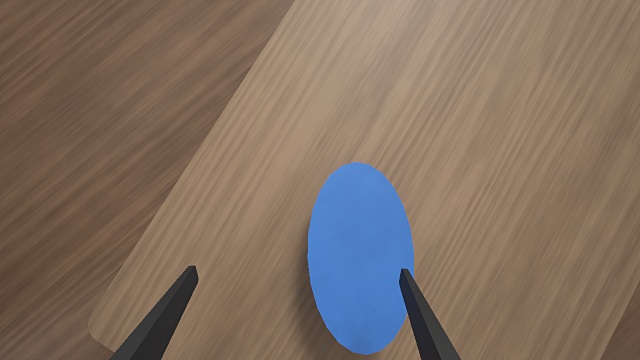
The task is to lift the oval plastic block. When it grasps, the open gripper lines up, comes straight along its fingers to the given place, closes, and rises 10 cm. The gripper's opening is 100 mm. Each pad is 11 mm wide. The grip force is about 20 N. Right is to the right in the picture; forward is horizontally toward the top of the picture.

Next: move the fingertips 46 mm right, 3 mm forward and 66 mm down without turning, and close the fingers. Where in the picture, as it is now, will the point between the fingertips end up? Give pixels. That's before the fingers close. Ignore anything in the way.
[367, 245]

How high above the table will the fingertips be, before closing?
3 mm

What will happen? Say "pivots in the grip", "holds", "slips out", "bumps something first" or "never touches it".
holds
